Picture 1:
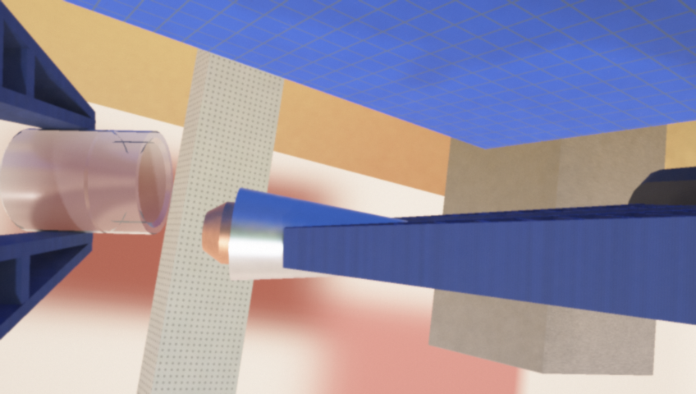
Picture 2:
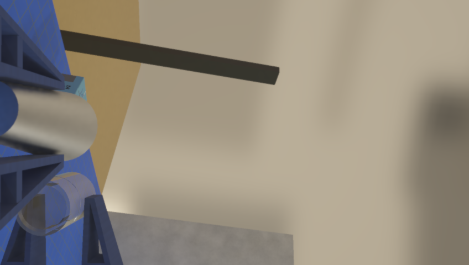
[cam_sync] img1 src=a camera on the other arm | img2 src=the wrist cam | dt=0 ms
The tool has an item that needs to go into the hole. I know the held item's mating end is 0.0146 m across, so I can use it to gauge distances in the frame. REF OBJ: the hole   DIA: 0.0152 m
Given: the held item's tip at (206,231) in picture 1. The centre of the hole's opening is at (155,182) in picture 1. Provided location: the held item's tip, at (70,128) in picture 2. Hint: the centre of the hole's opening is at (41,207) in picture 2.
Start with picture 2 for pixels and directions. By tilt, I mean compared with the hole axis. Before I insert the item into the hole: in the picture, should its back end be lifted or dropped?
Dropped
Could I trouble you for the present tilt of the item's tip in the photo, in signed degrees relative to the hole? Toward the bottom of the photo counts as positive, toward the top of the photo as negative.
+4°
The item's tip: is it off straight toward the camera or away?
Away, by 5°.
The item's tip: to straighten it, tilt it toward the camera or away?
Toward, by 5°.
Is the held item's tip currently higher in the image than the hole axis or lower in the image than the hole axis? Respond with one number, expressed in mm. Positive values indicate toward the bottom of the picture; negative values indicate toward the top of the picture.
-24
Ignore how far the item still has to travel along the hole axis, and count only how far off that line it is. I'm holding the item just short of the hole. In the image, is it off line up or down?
up
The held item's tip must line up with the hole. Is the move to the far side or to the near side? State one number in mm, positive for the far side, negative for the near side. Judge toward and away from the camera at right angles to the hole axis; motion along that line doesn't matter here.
16
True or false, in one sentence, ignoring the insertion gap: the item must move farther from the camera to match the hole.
True, it must move farther from the camera.
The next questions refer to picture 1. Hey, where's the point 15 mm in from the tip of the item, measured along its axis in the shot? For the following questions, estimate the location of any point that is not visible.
(270,236)
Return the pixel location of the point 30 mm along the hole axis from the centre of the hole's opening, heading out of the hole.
(316,186)
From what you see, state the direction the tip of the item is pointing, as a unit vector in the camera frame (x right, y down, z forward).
[-0.99, -0.09, -0.06]
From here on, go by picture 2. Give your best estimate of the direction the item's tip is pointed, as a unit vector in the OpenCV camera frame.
[-0.05, 0.08, 1.00]
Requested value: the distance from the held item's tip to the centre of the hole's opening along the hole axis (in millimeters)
2 mm
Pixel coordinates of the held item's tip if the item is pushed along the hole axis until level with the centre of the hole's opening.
(73,128)
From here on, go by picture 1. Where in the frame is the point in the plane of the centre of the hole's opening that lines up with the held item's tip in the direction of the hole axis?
(196,230)
